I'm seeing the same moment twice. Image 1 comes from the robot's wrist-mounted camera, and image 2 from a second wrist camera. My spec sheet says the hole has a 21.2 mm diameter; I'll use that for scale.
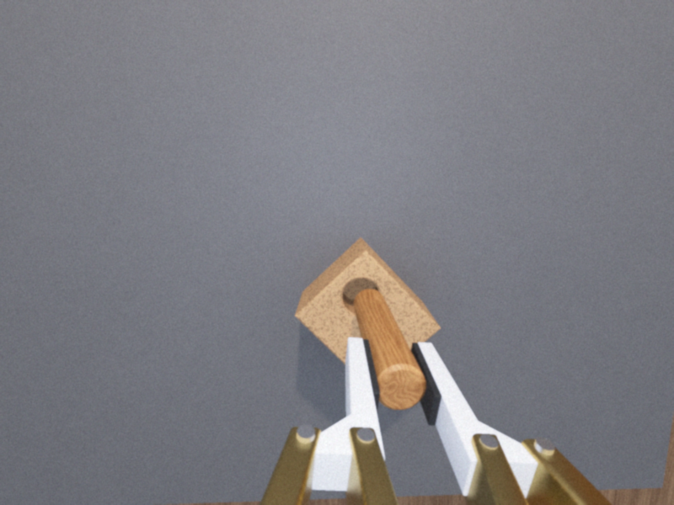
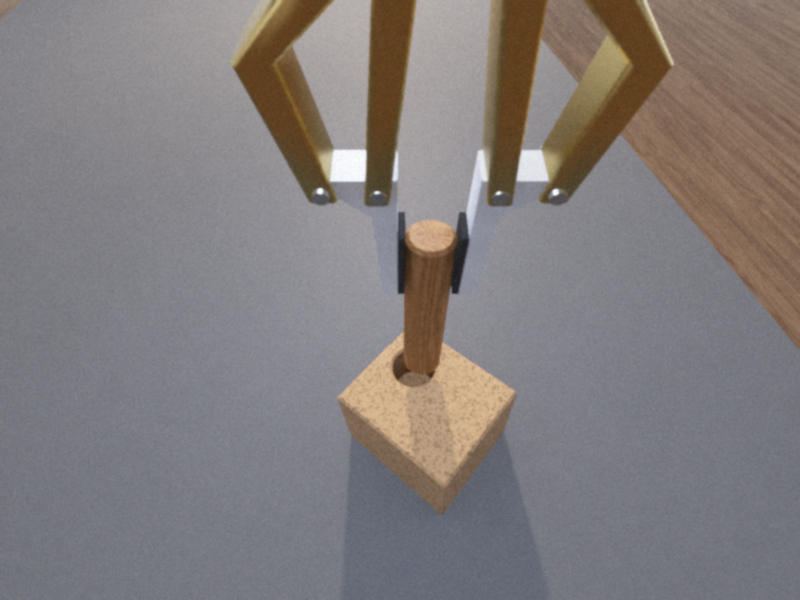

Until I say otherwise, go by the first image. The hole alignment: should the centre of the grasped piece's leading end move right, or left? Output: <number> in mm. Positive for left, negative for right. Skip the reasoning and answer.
4

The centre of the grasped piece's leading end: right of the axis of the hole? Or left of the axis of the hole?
right

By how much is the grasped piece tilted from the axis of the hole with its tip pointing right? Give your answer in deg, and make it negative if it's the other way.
-2.5

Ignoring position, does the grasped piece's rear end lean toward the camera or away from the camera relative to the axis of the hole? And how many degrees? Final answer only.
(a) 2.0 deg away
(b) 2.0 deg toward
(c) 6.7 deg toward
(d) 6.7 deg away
a

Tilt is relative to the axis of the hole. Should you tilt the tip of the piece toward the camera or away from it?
away

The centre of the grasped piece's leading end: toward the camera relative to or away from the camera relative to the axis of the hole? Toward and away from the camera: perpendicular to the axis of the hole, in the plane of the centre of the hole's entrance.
away
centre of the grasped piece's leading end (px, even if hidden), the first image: x=368, y=303
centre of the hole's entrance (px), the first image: x=361, y=297
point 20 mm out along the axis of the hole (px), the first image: x=363, y=309
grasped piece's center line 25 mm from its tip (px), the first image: x=375, y=321
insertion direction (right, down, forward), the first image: [0.00, -0.19, 0.98]
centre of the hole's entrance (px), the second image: x=413, y=366
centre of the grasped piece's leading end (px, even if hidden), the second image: x=421, y=359
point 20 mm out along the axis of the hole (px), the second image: x=412, y=344
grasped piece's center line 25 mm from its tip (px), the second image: x=423, y=330
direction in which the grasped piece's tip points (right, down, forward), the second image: [0.00, 0.60, 0.80]
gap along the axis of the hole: 7 mm
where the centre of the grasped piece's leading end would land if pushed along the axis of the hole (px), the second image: x=421, y=367
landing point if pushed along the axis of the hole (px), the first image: x=367, y=298
